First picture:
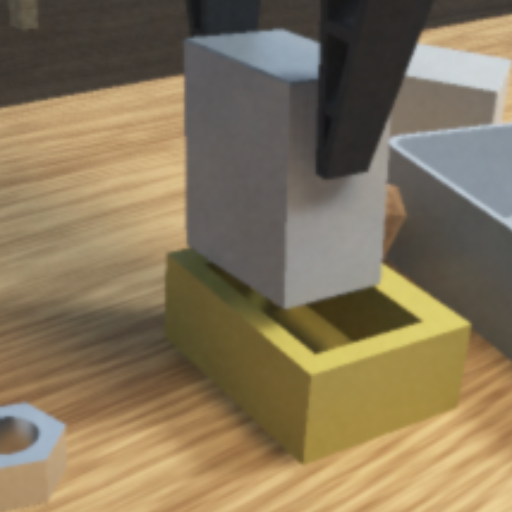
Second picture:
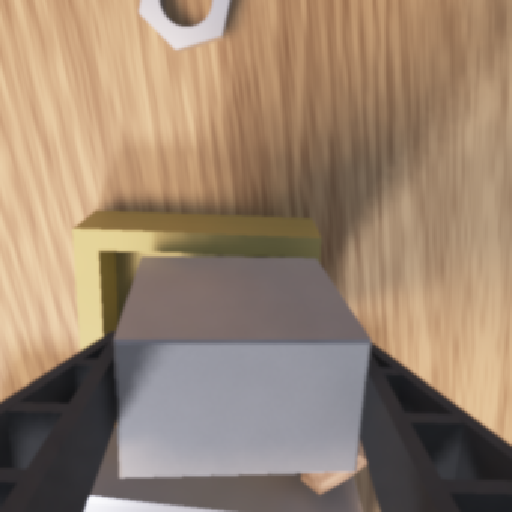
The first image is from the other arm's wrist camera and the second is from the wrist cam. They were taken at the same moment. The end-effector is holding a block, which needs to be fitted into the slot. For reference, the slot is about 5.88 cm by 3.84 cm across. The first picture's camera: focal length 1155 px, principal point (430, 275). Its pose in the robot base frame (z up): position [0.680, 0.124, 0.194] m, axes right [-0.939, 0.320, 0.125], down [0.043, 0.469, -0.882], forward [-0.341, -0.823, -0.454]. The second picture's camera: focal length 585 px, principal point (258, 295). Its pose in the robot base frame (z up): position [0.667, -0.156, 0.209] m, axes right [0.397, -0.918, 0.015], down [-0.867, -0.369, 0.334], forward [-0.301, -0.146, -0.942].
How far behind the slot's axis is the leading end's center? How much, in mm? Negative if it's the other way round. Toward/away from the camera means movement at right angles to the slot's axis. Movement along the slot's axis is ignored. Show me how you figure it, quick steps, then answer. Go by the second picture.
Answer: The second picture: leading end at (228, 306), slot at (191, 310)
The first picture: leading end at (281, 265), slot at (311, 292)
Let g be the gap along the axis, d the offset away from the second picture's camera, and s the offset to the right in the second picture
s ≈ 11.5 mm
In the second picture it looks -3.9 mm out along the axis: 0.37 g + 0.93 d - 0.08 s = -3.9
In the first picture it looks 7.2 mm out along the axis: 0.88 g + 0.23 d + 0.42 s = 7.2
Solving: g = 3.9 mm, d = -4.8 mm
So: -4.8
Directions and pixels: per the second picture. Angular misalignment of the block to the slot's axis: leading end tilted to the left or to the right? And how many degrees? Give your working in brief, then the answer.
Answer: Leading end at (228, 306)
50 mm back along its center line: (239, 380)
If it were straight, that would be at (221, 380)
The difference has a component of 16.9 px to the right
At about 4.17 px/mm, that's 16.9 / 4.17 = 4.1 mm
Its tail end leans asin(4.1 / 50) = 5° that way, so its leading end points to the left
So: 5° left
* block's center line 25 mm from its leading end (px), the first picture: (282, 186)
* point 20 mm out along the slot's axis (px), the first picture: (317, 231)
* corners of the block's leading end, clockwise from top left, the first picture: (189, 246), (277, 227), (377, 285), (285, 310)
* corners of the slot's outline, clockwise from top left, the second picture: (98, 250), (284, 257), (278, 365), (104, 360)
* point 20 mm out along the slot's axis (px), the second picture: (185, 334)
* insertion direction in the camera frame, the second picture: [-0.02, -0.33, 0.94]
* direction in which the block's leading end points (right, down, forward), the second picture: [-0.10, -0.34, 0.94]
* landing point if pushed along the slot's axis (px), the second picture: (229, 302)
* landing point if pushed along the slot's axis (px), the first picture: (280, 277)
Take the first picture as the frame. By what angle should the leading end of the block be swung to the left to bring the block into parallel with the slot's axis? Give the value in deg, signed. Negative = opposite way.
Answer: 3
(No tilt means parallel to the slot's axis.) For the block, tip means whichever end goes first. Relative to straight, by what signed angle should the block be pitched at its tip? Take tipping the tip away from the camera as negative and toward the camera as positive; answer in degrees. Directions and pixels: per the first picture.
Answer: -4°
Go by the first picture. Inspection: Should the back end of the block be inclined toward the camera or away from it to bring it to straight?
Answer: The back end should be inclined 4° toward the camera.
